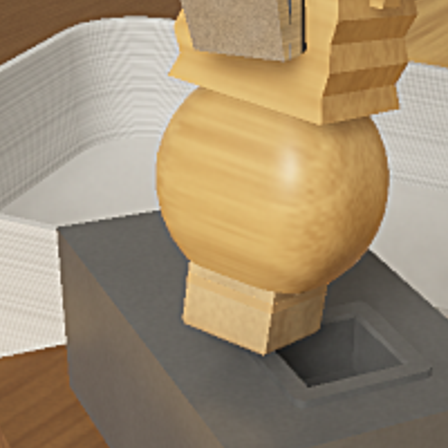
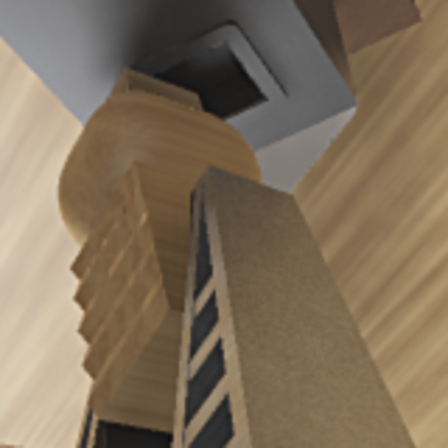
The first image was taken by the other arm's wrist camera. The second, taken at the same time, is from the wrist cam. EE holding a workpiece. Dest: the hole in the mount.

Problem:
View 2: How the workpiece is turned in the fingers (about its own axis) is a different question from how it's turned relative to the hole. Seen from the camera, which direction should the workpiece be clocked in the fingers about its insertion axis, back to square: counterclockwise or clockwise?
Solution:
counterclockwise
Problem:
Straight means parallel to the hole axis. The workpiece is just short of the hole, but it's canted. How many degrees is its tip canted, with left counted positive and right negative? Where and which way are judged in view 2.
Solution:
+7°
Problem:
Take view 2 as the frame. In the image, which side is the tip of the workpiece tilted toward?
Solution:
Left
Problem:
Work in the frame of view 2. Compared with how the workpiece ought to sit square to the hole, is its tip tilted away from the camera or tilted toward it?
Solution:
Away from the camera
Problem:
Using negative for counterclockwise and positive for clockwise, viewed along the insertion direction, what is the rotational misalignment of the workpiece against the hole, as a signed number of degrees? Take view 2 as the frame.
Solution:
-30°
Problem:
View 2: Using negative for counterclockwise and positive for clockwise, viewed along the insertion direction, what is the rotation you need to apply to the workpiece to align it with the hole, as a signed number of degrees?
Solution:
+30°
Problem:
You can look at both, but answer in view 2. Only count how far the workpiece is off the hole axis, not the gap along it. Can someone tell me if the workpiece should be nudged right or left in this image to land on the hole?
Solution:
It should be nudged right.
